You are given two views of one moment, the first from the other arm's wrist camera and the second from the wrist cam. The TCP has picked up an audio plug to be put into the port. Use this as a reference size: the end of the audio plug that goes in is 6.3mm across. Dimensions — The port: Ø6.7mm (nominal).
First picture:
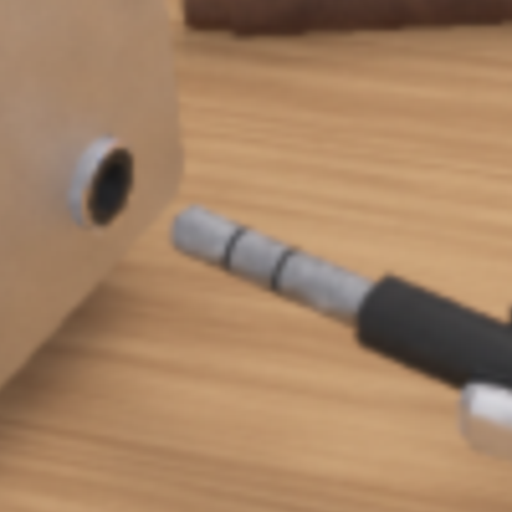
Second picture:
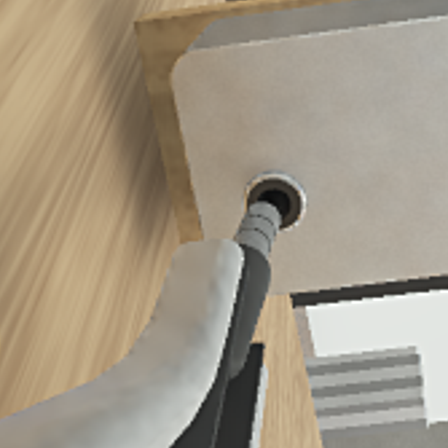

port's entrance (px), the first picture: (110, 187)
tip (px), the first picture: (181, 226)
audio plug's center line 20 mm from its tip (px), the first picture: (309, 281)
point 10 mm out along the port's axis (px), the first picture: (175, 208)
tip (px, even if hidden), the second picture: (263, 218)
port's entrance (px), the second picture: (274, 204)
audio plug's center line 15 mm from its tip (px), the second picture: (252, 243)
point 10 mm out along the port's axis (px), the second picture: (269, 224)
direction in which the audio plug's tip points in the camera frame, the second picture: [0.03, -0.24, 0.97]
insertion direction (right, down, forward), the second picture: [0.01, -0.33, 0.94]
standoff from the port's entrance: 12.1 mm
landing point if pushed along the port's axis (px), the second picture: (269, 194)
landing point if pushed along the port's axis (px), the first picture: (102, 199)
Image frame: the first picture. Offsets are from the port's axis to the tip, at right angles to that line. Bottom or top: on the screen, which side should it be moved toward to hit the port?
top
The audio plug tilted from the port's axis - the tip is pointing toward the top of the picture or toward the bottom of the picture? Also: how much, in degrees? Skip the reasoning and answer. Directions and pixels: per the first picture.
4° up
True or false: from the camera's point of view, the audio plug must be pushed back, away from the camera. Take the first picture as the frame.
True
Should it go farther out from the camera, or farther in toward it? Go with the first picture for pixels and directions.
Farther out from the camera, 1.1 mm.
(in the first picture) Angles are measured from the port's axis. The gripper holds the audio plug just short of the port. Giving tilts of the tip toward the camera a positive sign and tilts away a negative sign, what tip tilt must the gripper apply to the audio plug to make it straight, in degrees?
+4°
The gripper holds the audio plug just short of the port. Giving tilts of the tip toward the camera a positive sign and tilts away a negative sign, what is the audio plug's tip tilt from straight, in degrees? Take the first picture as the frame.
-4°
